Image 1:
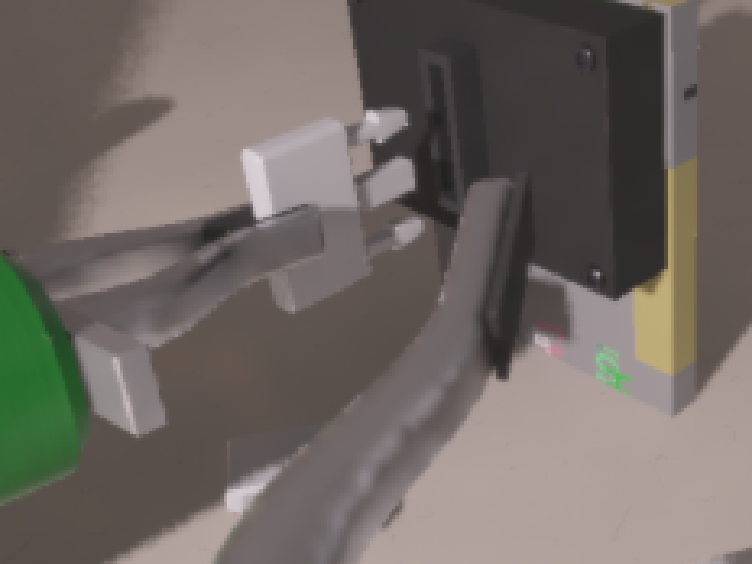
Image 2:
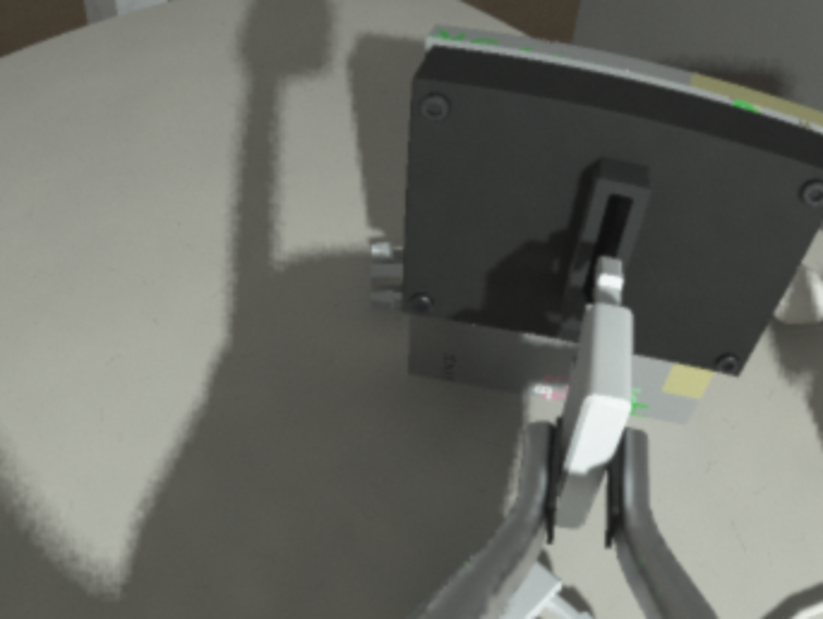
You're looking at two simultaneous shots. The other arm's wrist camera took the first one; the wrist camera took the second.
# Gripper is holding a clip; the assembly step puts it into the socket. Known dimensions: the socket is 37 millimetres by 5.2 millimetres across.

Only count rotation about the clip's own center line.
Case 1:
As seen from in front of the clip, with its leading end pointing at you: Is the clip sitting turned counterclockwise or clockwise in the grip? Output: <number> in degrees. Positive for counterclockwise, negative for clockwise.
7

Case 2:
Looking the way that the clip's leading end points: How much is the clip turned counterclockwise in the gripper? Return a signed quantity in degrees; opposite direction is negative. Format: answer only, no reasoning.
-7

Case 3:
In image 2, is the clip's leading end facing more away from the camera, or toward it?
away

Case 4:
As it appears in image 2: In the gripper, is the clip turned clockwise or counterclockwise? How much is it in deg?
7° clockwise

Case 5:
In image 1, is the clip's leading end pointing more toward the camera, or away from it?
away

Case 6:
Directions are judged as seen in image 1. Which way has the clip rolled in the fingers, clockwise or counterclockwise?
clockwise
